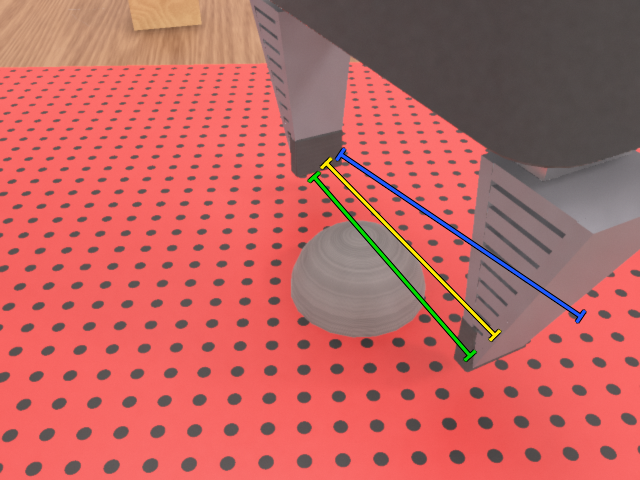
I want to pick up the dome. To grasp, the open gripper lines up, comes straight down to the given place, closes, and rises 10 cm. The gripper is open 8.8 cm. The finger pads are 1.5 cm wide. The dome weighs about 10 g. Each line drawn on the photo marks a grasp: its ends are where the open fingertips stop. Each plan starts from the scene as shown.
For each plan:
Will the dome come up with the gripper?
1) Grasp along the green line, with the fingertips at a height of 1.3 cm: No
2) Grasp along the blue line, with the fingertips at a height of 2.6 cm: No
